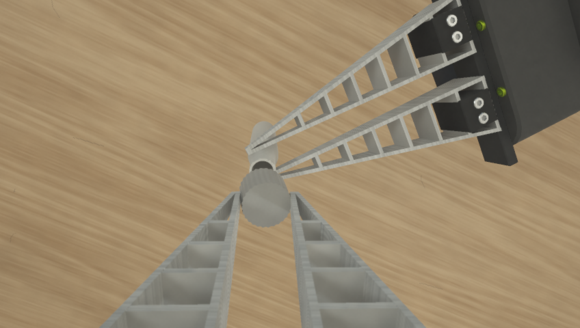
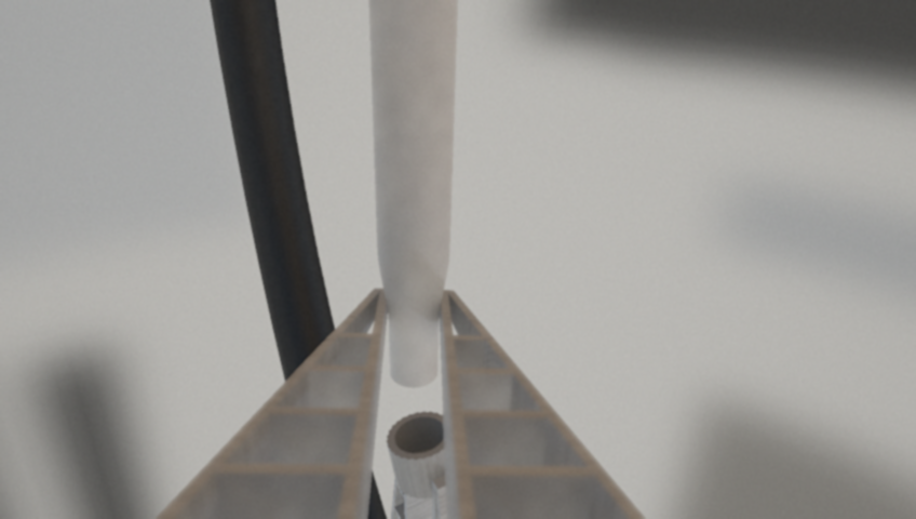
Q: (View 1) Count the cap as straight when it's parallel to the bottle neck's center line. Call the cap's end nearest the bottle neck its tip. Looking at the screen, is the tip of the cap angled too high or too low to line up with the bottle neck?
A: Too high
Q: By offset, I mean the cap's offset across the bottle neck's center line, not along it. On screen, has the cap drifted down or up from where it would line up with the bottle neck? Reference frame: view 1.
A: Down
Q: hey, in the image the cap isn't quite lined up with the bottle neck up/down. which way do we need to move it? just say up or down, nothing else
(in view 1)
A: up
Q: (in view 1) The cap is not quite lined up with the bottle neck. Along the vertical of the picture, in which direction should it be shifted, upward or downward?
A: Upward
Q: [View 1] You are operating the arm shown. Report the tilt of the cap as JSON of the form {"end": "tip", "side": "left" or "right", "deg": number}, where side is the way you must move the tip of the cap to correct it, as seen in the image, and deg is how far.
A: {"end": "tip", "side": "right", "deg": 7}
